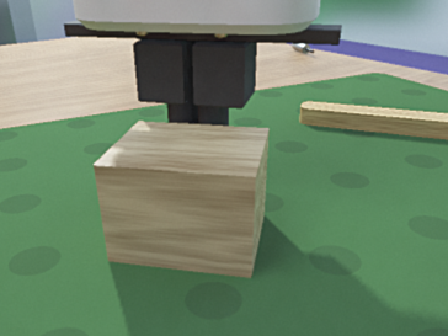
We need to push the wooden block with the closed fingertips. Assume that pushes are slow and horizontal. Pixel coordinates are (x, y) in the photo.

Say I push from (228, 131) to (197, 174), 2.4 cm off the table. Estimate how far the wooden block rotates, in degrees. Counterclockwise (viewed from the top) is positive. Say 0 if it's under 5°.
0
